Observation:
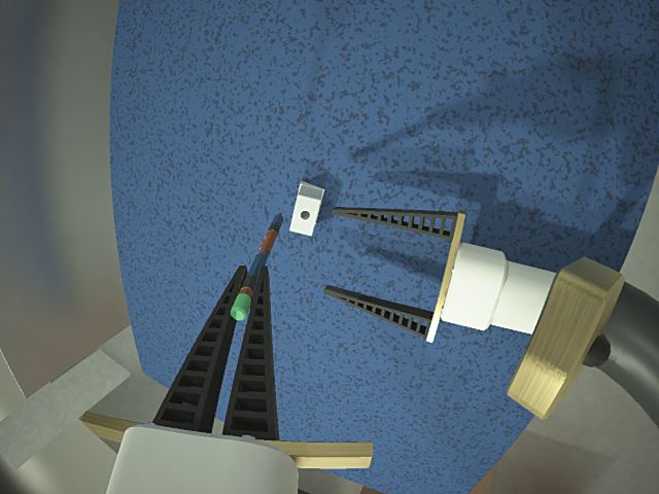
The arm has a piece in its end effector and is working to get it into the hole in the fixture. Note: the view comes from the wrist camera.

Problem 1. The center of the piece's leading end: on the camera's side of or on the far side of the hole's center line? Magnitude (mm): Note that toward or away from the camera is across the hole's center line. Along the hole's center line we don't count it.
13 mm to the camera's side
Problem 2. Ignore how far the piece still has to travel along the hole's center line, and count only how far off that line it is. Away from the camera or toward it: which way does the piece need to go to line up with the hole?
away
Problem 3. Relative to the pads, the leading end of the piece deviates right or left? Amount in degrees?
1.4° right
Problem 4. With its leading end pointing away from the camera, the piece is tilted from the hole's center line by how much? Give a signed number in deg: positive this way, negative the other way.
1.0
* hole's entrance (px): [305, 215]
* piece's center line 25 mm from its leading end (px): [276, 224]
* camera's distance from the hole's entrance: 32.0 cm
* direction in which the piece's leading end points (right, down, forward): [0.02, -0.45, 0.89]
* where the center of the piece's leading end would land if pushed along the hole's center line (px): [288, 196]
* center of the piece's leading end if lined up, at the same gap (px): [300, 233]
